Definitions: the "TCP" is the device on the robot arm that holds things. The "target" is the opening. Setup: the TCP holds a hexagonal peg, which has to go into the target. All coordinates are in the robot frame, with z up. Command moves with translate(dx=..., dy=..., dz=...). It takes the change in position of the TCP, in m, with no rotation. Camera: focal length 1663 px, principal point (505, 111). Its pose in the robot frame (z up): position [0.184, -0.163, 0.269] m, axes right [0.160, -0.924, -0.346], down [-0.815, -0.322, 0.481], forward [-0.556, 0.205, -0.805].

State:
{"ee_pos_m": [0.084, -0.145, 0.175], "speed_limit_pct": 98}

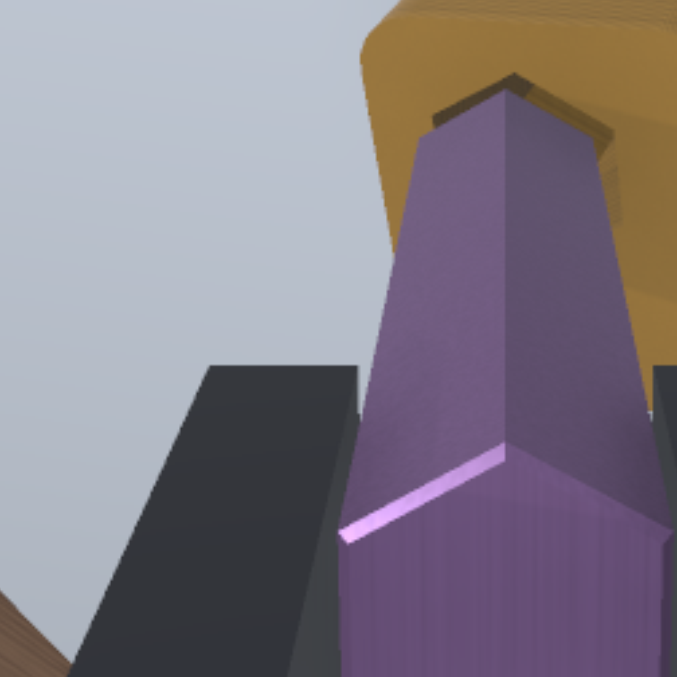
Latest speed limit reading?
98%
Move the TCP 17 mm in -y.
translate(dx=0.000, dy=-0.017, dz=0.000)
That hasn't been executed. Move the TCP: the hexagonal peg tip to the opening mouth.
translate(dx=-0.002, dy=-0.001, dz=-0.007)
